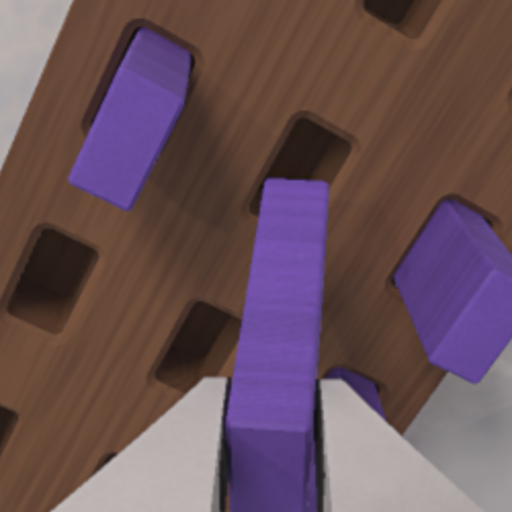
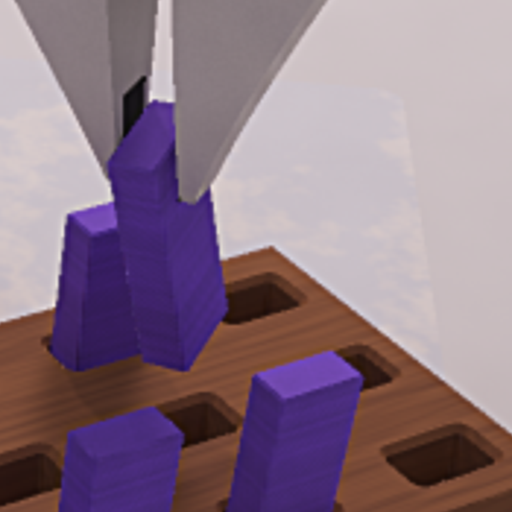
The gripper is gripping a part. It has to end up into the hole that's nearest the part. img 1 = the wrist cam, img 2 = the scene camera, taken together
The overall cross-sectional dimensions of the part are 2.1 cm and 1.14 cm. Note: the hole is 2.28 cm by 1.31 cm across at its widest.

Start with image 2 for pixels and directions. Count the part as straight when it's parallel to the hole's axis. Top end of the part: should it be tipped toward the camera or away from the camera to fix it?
away

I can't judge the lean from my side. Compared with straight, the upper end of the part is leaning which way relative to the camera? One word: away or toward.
toward

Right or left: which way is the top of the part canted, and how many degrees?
Left, 13 degrees

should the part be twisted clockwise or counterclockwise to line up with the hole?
clockwise

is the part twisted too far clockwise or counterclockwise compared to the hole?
counterclockwise

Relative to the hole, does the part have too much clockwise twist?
No.

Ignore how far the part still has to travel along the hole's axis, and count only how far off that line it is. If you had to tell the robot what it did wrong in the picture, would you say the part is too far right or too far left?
I'd say it's too far left.
